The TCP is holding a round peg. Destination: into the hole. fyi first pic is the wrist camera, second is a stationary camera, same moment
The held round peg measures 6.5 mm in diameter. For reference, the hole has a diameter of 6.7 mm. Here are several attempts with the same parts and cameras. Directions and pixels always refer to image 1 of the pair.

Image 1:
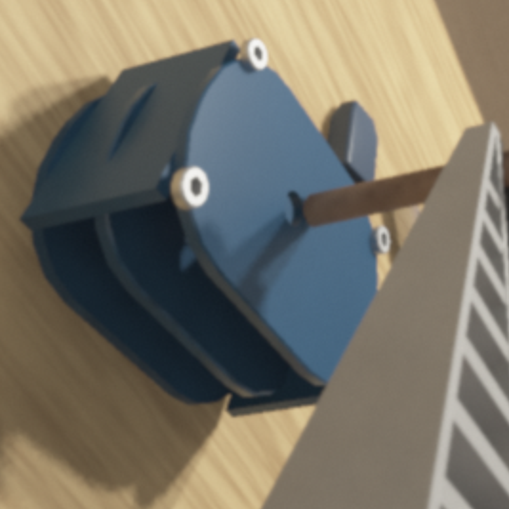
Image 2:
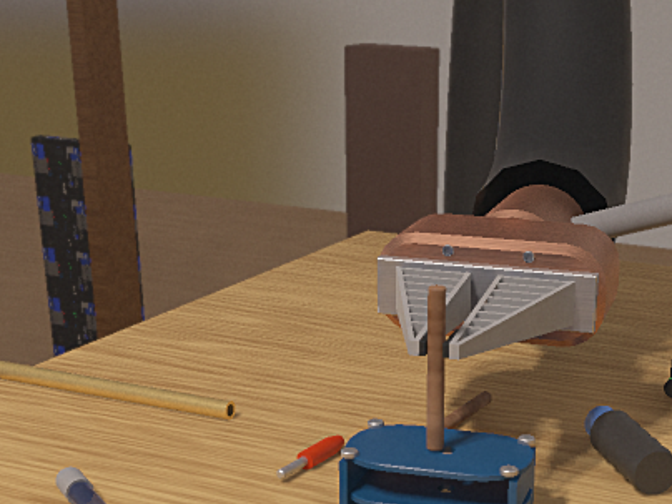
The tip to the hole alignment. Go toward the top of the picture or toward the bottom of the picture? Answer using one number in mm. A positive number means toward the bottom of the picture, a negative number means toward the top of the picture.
-1.2
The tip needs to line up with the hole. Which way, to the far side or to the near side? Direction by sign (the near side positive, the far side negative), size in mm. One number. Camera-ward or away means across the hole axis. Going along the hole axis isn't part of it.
4.4
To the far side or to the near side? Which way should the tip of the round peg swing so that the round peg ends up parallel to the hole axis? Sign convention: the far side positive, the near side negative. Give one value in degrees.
0
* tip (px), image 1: (310, 211)

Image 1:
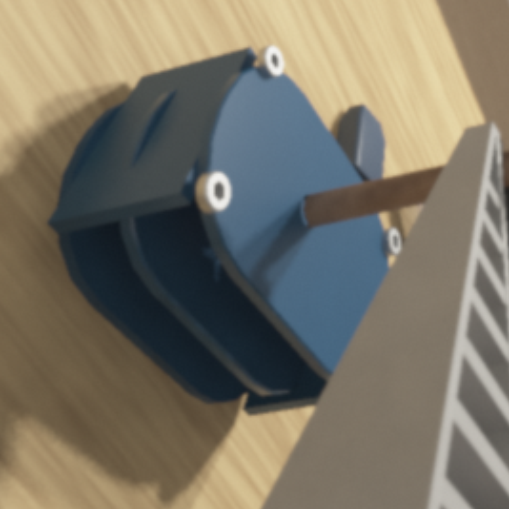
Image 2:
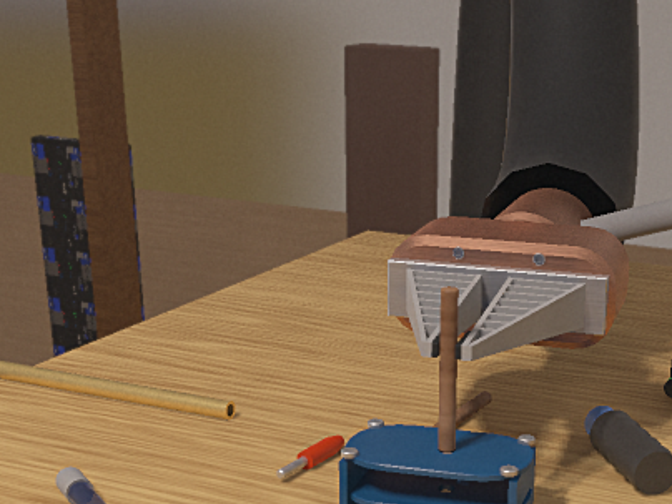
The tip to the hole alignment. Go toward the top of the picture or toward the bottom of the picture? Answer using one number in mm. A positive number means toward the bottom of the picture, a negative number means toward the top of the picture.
0.0
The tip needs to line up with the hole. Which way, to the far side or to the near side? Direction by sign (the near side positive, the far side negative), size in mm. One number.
0.0
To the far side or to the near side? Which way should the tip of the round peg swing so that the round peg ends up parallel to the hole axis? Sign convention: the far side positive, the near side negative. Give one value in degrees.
0
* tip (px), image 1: (310, 211)

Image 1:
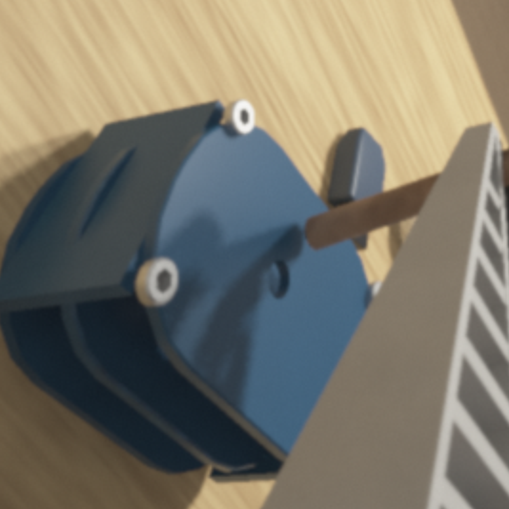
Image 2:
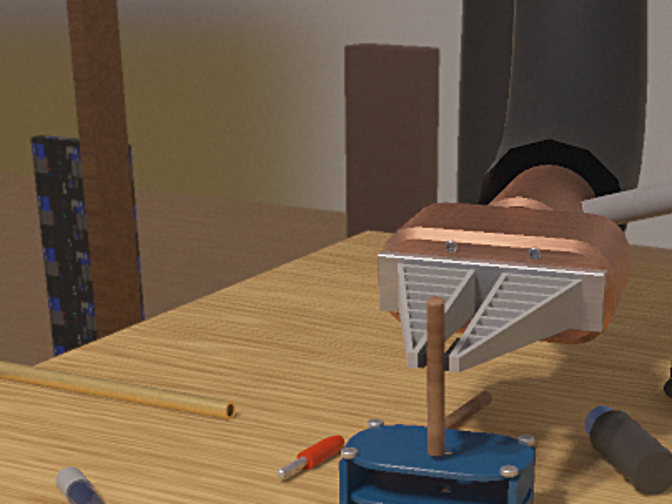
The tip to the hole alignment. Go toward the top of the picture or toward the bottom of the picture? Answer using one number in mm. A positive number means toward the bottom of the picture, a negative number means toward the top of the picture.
7.2
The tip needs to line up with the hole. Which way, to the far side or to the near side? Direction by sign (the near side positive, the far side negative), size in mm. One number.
7.2
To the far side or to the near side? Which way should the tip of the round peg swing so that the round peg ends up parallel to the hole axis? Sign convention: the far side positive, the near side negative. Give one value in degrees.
5
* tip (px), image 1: (311, 234)

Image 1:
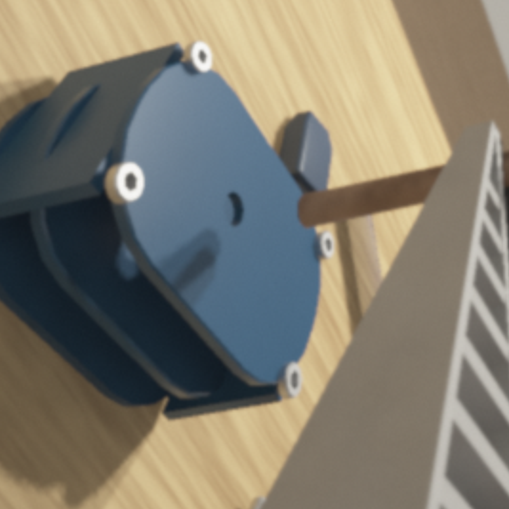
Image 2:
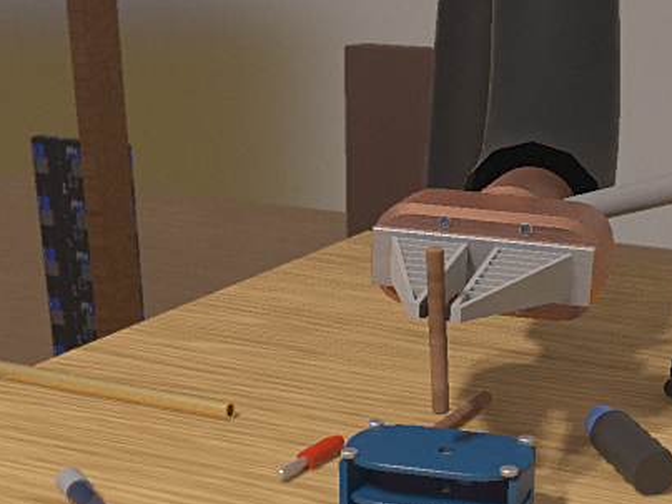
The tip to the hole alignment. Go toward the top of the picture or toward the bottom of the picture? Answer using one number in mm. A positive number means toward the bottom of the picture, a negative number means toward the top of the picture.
-3.3
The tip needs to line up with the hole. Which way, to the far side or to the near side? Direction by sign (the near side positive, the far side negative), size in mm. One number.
0.9
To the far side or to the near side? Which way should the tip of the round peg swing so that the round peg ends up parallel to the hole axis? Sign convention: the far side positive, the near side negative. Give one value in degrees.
3
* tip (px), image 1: (303, 211)

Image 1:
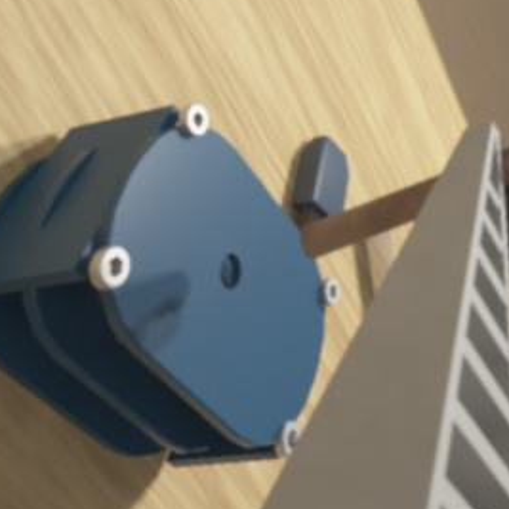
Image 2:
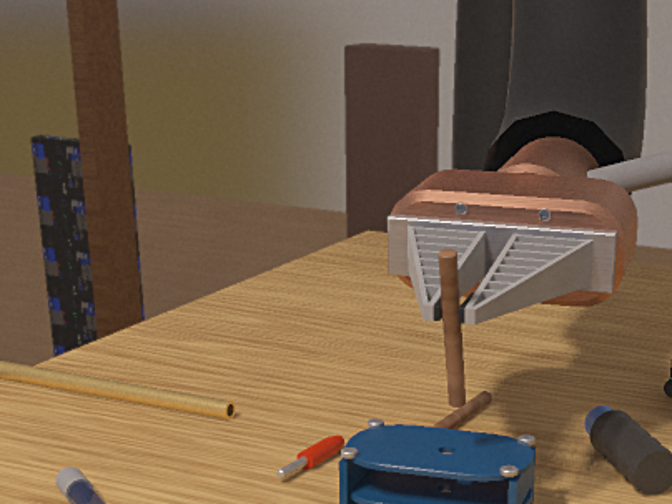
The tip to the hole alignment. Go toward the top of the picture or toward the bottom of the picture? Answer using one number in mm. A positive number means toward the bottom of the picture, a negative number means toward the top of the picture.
2.9
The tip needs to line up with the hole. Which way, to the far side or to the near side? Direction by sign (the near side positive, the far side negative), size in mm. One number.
-2.6
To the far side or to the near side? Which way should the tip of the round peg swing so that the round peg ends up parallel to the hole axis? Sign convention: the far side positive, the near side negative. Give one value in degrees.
10
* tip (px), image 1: (306, 243)
